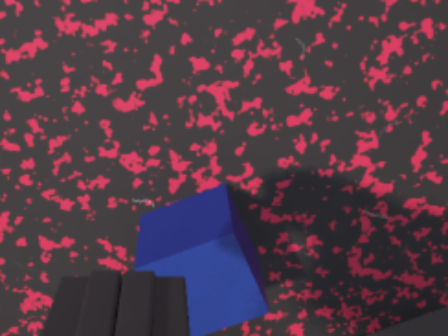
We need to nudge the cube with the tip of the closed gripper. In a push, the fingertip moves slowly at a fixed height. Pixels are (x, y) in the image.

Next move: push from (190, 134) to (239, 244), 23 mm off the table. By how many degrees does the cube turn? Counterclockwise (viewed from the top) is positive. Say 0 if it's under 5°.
-37
